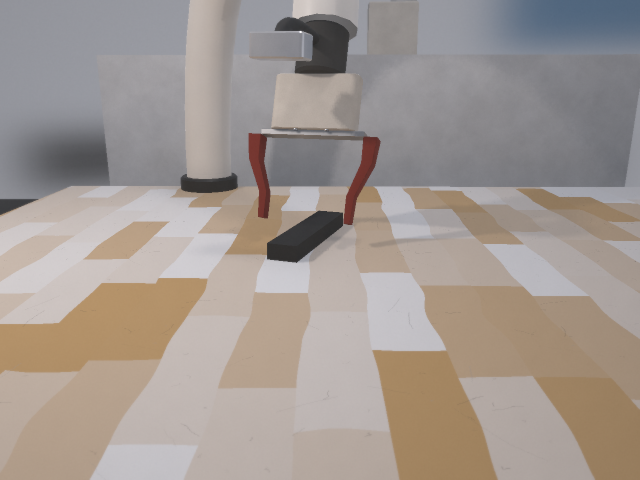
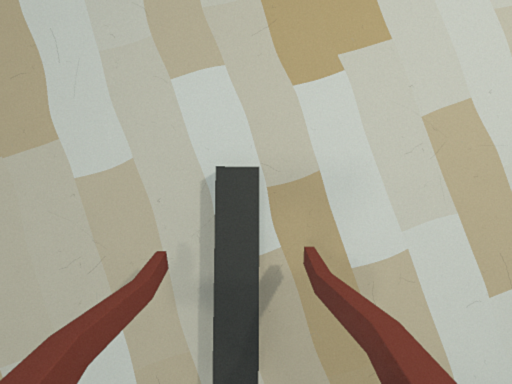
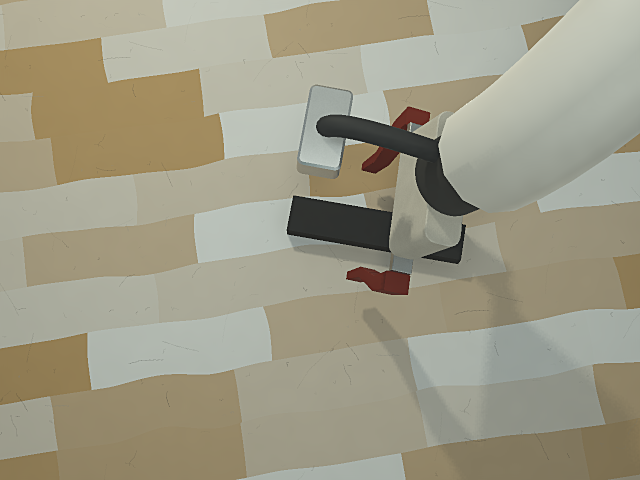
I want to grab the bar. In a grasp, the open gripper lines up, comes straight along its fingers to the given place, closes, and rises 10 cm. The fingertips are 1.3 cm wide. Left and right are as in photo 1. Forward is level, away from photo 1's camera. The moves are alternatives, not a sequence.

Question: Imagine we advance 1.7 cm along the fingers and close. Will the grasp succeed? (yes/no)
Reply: yes

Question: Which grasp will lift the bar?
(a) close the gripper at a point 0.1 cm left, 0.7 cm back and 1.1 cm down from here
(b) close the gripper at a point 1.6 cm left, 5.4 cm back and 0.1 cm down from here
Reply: (a)

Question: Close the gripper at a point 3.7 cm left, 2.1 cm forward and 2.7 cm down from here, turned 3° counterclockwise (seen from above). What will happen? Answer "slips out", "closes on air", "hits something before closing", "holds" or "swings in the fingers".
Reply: hits something before closing

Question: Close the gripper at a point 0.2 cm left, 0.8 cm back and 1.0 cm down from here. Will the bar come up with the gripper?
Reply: Yes

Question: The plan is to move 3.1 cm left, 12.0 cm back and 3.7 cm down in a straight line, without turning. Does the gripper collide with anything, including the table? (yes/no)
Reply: yes

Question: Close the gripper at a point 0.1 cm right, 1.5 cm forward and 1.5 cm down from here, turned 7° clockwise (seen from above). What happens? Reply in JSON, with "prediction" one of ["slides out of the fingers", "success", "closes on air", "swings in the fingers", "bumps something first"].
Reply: {"prediction": "success"}

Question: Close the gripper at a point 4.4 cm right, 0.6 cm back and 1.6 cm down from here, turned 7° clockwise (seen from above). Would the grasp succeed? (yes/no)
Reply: no

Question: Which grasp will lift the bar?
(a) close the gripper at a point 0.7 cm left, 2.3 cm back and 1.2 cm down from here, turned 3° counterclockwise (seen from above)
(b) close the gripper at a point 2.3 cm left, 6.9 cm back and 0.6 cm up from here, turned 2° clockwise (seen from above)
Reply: (a)

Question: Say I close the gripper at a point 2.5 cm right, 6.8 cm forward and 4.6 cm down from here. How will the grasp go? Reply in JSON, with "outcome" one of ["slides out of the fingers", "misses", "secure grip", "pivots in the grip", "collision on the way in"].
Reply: {"outcome": "collision on the way in"}

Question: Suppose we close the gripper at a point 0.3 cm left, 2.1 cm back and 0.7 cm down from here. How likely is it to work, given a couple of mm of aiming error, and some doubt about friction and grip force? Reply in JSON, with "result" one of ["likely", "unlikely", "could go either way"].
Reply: {"result": "could go either way"}
